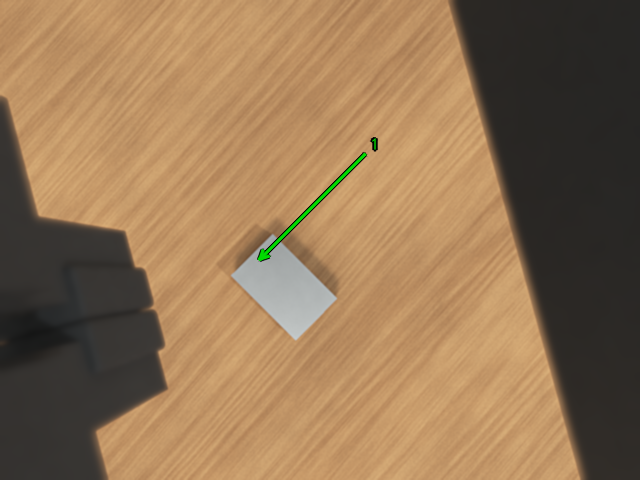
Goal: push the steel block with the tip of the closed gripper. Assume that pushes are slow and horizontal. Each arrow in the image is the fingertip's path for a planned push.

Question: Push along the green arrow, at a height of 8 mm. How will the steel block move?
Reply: It slides, and turns counterclockwise by about 45° (seen from above).
